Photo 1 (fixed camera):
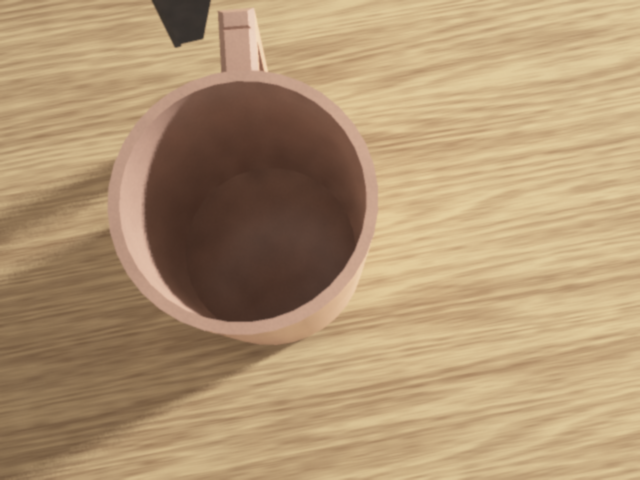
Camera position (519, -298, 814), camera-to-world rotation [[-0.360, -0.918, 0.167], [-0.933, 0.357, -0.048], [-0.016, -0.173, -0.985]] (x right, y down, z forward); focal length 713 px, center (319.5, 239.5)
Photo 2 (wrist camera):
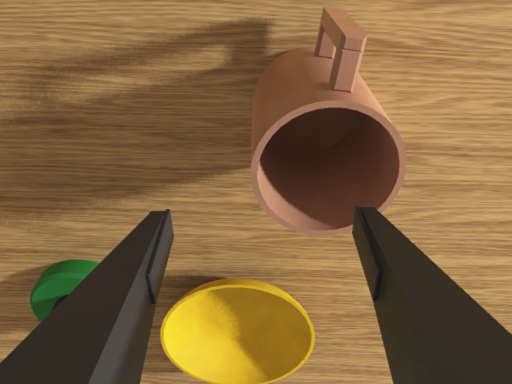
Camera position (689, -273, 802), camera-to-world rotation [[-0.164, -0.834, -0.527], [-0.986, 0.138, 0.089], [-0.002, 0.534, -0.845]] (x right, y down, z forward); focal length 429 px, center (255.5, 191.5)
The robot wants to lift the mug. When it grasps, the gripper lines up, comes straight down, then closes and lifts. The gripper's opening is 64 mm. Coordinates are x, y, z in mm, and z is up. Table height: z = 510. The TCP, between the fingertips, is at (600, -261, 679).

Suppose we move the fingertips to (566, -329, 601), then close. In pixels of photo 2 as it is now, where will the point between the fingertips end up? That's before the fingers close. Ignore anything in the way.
(396, 167)

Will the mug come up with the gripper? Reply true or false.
true

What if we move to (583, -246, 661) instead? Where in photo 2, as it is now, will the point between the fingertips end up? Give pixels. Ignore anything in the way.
(234, 231)

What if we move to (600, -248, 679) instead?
(226, 225)

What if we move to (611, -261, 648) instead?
(257, 153)
